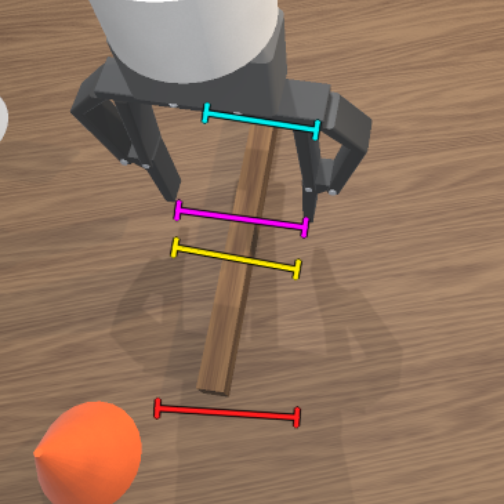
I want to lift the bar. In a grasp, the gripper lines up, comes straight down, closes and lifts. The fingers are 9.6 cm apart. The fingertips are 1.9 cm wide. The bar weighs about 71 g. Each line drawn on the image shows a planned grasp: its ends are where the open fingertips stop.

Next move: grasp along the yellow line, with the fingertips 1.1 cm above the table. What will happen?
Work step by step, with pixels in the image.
Open fingertips: (174, 247) and (297, 269)
Way in: clear.
The fingers overlap it by 1.5 cm from their tips.
Width at the pads: 1.8 cm
Once gripped, the pads press on it head-on.
Weight: about 71 g
Center of mass: (244, 230), 2.3 cm horizontally from the middle of where it's gripped
The pads can hold that.
Answer: It's held firmly, and lifts cleanly.
